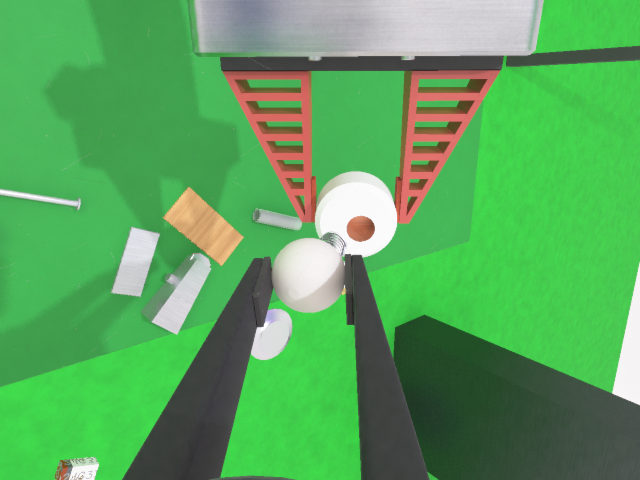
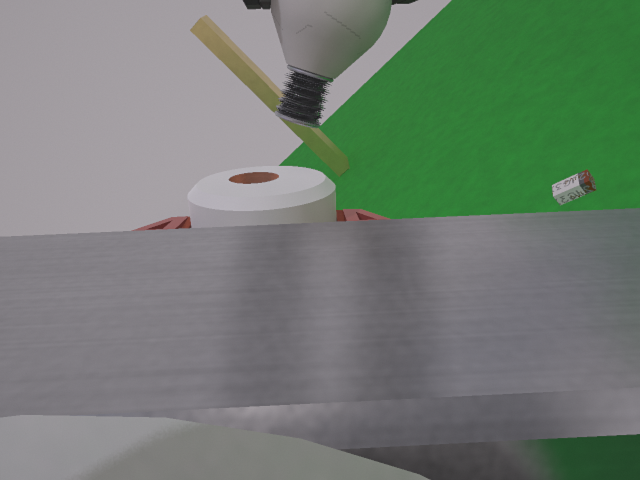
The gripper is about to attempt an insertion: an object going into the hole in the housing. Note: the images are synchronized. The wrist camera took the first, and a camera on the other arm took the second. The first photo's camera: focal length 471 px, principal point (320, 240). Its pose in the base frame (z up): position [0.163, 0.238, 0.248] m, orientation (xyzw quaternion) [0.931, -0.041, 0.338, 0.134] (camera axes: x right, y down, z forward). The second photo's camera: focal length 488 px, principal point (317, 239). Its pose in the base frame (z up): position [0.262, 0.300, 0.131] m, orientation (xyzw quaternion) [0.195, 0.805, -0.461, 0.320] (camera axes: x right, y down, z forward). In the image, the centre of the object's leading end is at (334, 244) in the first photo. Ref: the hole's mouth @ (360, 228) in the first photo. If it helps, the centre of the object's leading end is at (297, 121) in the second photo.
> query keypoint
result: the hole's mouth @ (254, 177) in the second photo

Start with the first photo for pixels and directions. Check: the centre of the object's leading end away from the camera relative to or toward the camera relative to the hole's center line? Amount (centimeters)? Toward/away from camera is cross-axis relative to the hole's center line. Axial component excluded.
away, 0.05 cm
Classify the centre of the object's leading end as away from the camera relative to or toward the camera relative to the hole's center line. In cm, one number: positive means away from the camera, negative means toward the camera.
0.05
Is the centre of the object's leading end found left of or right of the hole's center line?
left
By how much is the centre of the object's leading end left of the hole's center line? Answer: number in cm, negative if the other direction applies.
1.15
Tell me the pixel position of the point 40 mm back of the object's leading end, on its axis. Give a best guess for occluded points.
(295, 291)
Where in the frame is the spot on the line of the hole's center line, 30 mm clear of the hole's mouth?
(363, 260)
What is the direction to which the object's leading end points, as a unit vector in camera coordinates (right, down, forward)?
[0.36, -0.40, 0.84]
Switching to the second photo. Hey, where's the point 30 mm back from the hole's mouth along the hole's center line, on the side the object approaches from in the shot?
(242, 49)
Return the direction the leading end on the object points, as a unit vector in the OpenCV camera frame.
[-0.29, 0.90, 0.33]
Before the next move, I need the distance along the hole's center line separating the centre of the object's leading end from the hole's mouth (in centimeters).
1.32 cm
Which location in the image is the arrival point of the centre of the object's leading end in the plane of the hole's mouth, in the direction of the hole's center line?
(299, 174)
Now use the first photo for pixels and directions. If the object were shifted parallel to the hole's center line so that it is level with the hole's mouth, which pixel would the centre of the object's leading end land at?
(334, 230)
